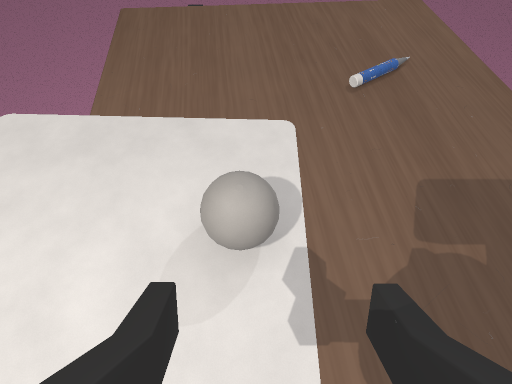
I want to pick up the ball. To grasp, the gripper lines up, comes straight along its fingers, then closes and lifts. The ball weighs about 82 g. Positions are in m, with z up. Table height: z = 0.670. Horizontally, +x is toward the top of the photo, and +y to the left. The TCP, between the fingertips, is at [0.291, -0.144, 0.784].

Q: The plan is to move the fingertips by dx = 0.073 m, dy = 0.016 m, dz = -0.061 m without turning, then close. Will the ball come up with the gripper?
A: No
